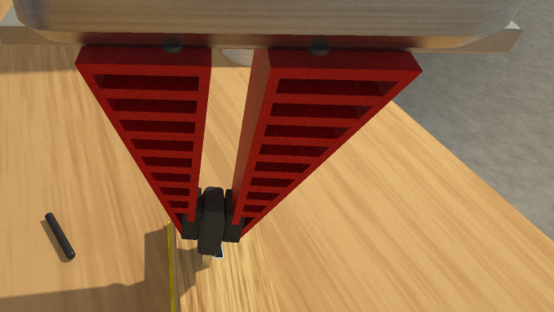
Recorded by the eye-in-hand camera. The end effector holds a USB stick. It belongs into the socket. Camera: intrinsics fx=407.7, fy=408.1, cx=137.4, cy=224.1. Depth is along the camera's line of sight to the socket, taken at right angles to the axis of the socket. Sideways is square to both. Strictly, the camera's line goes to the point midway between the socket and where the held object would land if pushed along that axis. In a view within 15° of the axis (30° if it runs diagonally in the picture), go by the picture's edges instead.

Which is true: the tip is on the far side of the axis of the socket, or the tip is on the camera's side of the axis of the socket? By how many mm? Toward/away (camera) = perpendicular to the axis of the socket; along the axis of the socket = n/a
Camera's side, 8 mm
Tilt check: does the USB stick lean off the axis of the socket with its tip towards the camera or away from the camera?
Away
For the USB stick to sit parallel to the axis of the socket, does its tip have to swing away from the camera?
No
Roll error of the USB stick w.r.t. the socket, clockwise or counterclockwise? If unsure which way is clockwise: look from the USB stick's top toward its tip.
Clockwise
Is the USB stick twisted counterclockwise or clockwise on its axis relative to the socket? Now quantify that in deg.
Clockwise, 6°
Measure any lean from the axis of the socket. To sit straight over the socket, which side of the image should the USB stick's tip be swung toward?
Left
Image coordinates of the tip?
(206, 255)
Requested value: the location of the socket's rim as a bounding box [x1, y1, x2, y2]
[208, 235, 223, 257]
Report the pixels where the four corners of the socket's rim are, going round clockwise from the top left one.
(208, 235), (219, 236), (223, 257), (211, 256)
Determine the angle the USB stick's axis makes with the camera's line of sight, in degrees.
37°
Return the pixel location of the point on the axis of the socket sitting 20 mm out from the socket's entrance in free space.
(225, 217)
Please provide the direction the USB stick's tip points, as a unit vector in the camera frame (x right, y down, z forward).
[0.04, 0.65, 0.76]
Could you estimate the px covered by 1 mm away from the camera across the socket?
1.6
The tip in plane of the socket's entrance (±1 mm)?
Yes
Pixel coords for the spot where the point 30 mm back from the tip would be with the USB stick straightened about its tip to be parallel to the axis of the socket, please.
(221, 209)
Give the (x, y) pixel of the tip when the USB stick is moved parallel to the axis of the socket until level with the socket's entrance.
(205, 256)
